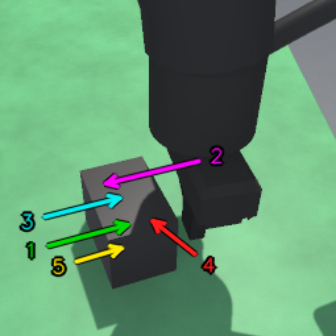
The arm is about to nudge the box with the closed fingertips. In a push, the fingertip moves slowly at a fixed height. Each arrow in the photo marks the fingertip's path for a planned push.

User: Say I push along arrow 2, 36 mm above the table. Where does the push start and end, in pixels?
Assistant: From [198, 161] to [106, 183]

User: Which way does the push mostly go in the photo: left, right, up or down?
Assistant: left

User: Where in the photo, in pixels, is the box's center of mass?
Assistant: [127, 220]

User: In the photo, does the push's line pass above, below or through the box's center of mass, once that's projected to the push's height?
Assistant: Above it

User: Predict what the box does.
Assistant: It slides, and turns counterclockwise by about 40° (seen from above).
